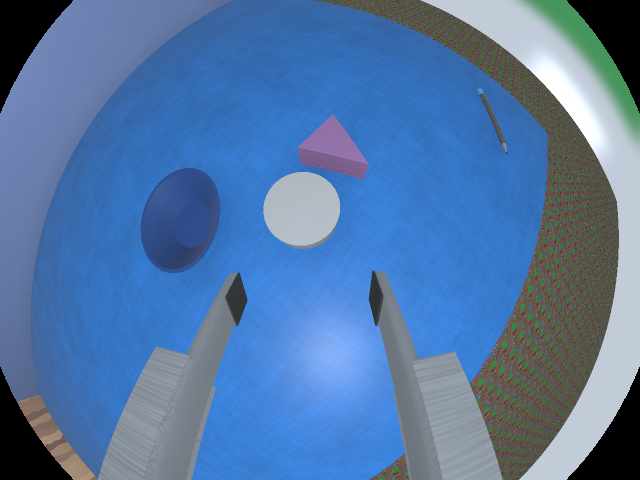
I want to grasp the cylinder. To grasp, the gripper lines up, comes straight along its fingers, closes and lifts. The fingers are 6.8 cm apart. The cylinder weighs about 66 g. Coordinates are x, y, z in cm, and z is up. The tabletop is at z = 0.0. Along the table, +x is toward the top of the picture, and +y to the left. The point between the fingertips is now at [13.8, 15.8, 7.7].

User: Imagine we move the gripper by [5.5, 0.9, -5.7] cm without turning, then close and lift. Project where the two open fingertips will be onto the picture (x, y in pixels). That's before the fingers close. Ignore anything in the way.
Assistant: [261, 215] and [342, 213]

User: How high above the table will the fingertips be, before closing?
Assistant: 2.0 cm

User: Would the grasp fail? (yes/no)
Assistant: no

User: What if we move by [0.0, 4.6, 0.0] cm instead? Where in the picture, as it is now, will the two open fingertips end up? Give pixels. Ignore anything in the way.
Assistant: [178, 281] and [282, 285]

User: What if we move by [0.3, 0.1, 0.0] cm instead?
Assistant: [241, 281] and [367, 279]

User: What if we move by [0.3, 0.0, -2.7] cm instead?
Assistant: [258, 280] and [361, 278]

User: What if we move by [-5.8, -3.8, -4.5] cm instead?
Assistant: [316, 357] and [403, 350]

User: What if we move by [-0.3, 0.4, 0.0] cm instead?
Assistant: [237, 291] and [363, 290]

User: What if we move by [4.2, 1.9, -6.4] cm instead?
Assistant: [251, 231] and [330, 229]

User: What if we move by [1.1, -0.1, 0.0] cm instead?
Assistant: [246, 266] and [372, 263]
